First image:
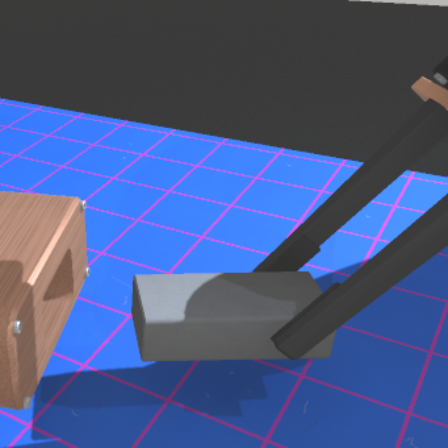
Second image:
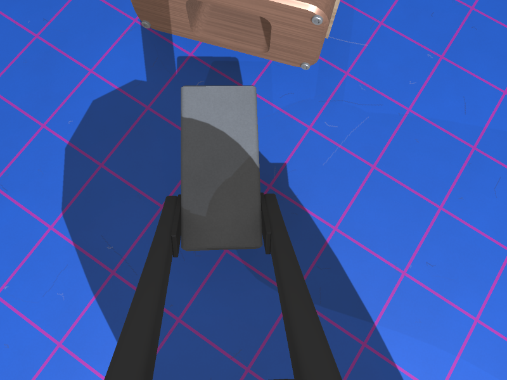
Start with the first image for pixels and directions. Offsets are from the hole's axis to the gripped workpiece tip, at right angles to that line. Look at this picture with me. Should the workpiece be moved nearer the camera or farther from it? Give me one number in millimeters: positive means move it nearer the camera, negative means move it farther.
+8 mm
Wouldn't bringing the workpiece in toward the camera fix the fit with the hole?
Yes
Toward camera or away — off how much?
8 mm away from the camera.
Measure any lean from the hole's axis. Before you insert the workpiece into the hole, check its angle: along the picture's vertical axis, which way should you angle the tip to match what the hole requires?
Up
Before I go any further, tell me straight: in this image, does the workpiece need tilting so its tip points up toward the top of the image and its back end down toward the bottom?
Yes
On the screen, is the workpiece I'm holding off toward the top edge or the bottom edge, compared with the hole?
bottom
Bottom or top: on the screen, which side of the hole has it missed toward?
bottom
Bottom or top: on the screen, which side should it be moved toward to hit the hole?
top
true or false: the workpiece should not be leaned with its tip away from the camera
false
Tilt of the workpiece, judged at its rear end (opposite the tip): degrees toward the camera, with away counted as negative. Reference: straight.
-17°
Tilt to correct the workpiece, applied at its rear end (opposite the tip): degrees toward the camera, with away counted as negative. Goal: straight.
17°
